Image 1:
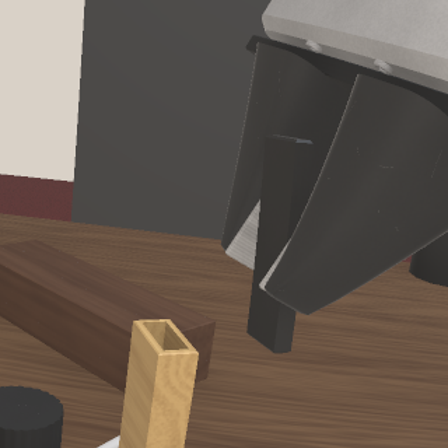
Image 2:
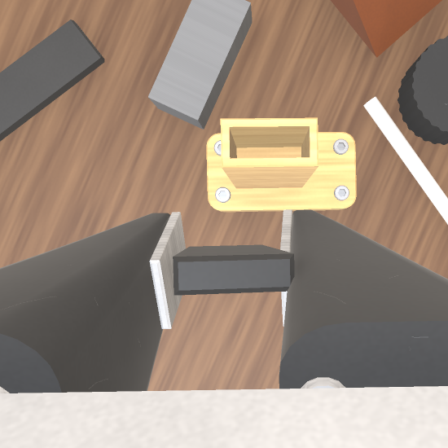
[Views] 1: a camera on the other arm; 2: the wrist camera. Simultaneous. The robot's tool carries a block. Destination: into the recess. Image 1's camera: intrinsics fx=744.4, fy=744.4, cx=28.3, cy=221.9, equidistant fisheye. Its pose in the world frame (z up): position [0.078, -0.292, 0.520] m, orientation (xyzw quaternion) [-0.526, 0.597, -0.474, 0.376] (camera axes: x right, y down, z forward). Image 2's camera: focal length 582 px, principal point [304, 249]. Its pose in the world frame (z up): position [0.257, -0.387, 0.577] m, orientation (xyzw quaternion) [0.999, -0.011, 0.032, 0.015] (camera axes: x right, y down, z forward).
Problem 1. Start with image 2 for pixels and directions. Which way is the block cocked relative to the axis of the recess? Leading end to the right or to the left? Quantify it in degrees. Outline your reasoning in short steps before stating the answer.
Leading end at [226, 256]
50 mm back along its center line: [233, 270]
If it were straight, that would be at [203, 270]
The difference has a component of 29.5 px to the right
At about 6.54 px/mm, that's 29.5 / 6.54 = 4.5 mm
Its top leans asin(4.5 / 50) = 5° that way, so its leading end points to the left
So: 5° left
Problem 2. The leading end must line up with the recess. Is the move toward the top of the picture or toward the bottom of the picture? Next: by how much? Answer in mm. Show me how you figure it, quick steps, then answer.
Leading end at [226, 256], recess at [269, 142]
Gap along the axis ≈ 0.9 mm
Pushed straight in, it lands at [226, 256]
Its miss has a component of 114.6 px toward the bottom of the picture
Scale that way ≈ 4.16 px/mm
Offset = 114.6 / 4.16 = 27.5 mm
So: 27.5 mm up
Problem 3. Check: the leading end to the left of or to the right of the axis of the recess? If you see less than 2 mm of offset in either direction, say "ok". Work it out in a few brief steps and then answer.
Leading end at [226, 256], recess at [269, 142]
Gap along the axis ≈ 0.9 mm
Pushed straight in, it lands at [226, 256]
Its miss has a component of 43.5 px to the left
Scale that way ≈ 4.17 px/mm
Offset = 43.5 / 4.17 = 10.4 mm
So: left
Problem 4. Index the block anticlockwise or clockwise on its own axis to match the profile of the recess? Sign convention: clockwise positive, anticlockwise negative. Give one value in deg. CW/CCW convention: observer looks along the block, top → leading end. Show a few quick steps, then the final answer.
Across its leading end, its midline runs from [193, 257] to [259, 256]
Matched to the recess, that would run from [193, 257] to [259, 256]
So it's rolled about 0°
So: 0
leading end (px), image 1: [267, 343]
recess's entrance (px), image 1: [164, 335]
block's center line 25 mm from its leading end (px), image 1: [278, 257]
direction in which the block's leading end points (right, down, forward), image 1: [-0.04, 0.98, 0.18]
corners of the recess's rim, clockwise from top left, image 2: [229, 126], [309, 126], [310, 157], [229, 158]
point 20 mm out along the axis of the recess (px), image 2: [270, 127]
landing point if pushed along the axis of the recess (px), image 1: [267, 346]
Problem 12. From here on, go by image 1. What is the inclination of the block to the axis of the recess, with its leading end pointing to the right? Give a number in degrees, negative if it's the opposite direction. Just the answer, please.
2
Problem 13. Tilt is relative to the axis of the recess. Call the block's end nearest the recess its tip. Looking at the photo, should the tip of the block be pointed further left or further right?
It should be pointed further left.
